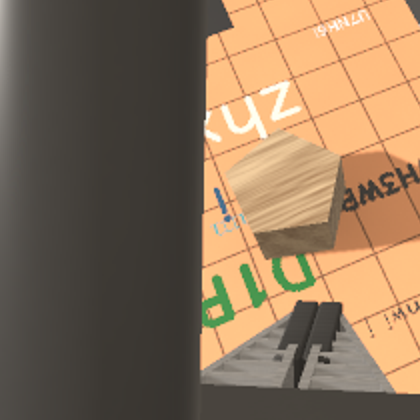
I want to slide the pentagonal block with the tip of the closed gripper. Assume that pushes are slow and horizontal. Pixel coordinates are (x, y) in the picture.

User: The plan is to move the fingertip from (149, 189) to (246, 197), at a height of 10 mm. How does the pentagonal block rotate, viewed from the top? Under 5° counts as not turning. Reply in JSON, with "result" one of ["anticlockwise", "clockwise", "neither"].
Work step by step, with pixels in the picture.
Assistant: In the picture, it goes mostly right.
The center of mass is at (289, 197).
The push's line passes through the center of mass.
Pushing right, through the center of mass, slides it with almost no turn.
Answer: {"result": "neither"}
